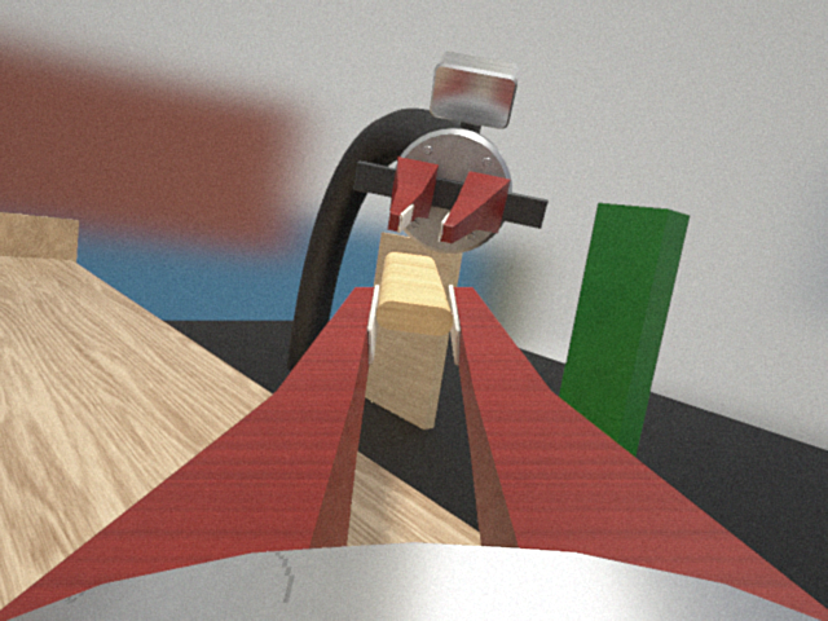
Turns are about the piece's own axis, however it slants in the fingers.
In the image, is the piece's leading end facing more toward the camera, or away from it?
away
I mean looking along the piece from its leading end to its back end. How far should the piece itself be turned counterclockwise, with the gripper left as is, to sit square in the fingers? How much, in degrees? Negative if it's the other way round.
-8
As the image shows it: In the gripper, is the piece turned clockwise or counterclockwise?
clockwise
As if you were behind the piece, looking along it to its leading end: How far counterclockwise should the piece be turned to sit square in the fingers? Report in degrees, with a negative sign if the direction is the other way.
+8
